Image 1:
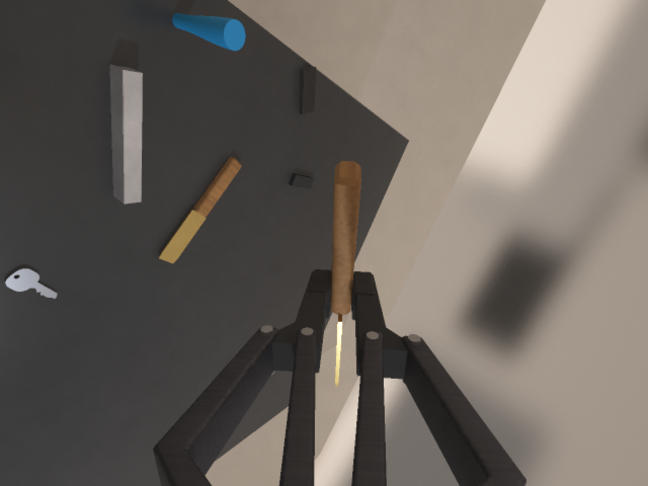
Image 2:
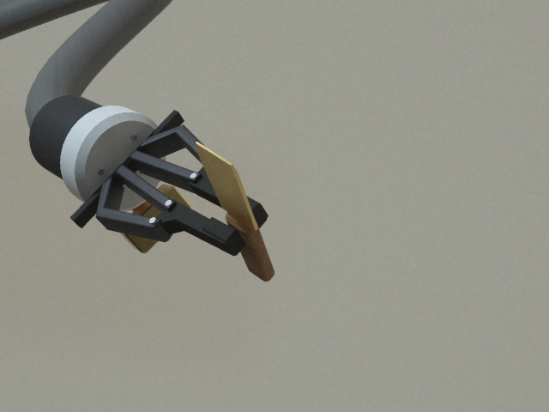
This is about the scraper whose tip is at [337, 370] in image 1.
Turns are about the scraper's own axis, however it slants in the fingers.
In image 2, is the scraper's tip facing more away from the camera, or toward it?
toward
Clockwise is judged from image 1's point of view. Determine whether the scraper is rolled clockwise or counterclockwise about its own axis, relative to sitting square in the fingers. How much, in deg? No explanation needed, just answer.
0°
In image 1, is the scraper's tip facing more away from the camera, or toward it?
away
